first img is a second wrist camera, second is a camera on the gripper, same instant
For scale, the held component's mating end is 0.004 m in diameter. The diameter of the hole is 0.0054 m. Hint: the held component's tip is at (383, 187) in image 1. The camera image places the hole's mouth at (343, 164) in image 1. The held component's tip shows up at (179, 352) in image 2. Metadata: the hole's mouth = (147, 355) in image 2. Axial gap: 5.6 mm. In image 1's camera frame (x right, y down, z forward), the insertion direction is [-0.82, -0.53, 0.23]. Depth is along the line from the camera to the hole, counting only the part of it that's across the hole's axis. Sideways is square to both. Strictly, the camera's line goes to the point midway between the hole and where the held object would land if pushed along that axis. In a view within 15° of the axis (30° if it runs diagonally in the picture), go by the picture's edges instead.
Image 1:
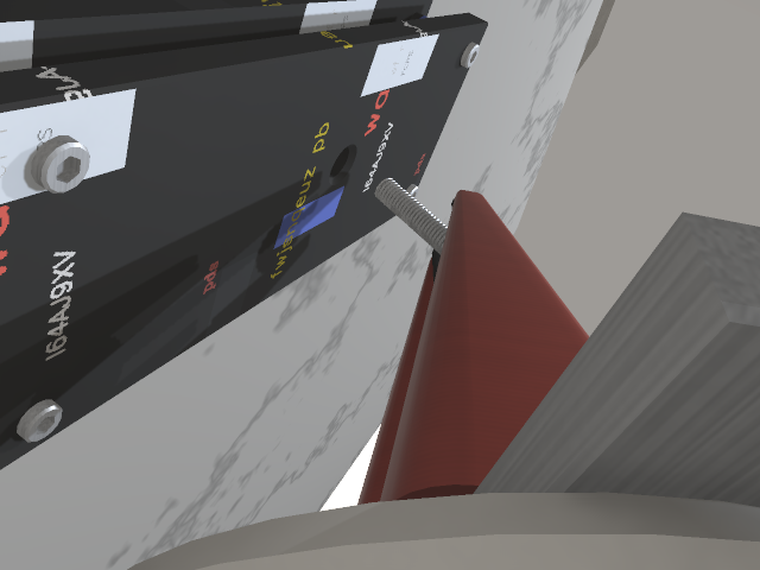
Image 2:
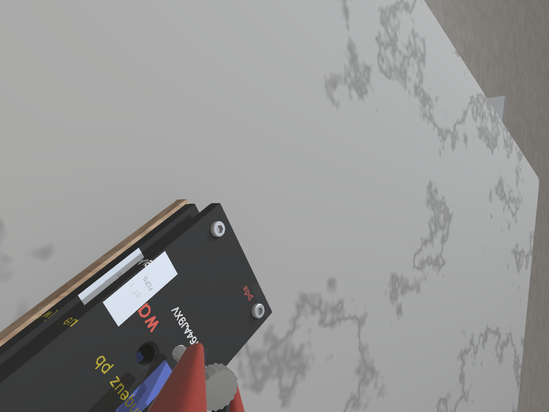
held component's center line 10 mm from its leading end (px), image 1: (426, 225)
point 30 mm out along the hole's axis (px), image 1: (511, 266)
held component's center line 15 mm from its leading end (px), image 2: (206, 378)
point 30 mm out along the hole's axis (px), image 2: (226, 383)
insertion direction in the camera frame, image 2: [-0.74, 0.01, 0.68]
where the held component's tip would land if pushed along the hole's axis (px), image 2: (166, 347)
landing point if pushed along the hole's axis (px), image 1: (355, 170)

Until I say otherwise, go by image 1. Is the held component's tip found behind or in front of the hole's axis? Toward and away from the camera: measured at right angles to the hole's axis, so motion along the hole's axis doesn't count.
behind

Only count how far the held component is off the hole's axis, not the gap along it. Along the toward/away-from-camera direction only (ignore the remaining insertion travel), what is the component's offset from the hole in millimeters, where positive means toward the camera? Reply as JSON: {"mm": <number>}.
{"mm": -5.7}

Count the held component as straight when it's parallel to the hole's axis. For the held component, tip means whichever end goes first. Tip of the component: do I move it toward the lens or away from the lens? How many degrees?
Toward the lens, 12°

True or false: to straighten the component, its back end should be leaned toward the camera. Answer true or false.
false

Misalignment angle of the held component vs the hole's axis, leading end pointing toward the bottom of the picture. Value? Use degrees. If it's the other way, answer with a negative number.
-9

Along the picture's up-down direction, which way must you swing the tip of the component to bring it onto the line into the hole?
Downward
